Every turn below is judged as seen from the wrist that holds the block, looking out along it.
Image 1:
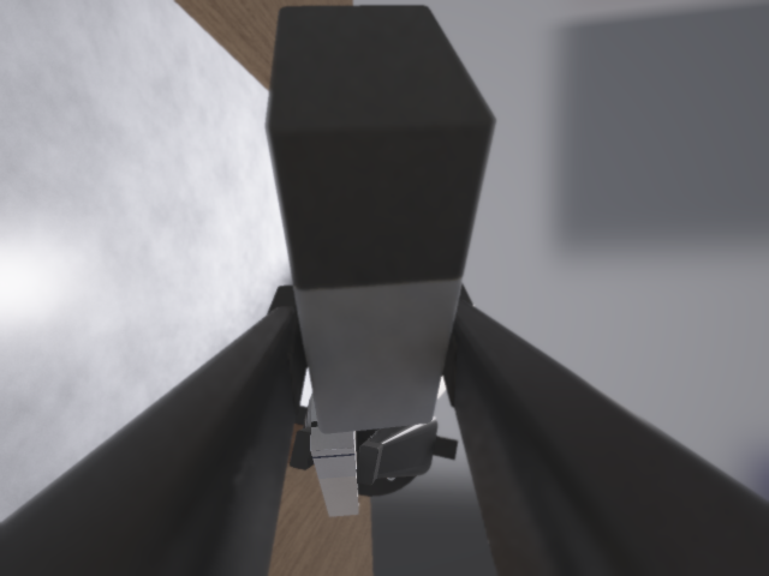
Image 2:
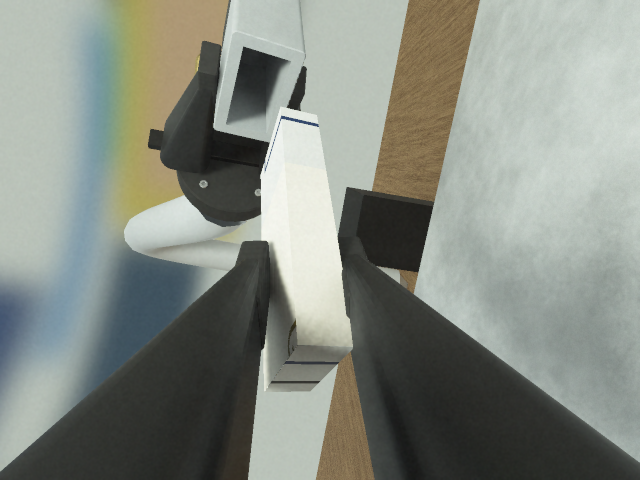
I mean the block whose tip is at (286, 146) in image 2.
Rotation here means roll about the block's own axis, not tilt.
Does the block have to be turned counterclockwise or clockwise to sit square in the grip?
Counterclockwise
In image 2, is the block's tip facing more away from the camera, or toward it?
Away
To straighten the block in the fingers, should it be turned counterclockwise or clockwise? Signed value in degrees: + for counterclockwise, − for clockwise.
+18.2
